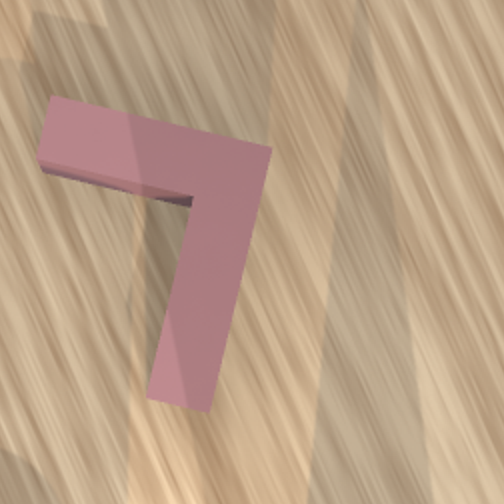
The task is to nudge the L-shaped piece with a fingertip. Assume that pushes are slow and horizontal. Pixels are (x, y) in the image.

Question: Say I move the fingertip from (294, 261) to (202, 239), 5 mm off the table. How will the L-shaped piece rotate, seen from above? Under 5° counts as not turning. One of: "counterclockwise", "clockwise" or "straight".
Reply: straight
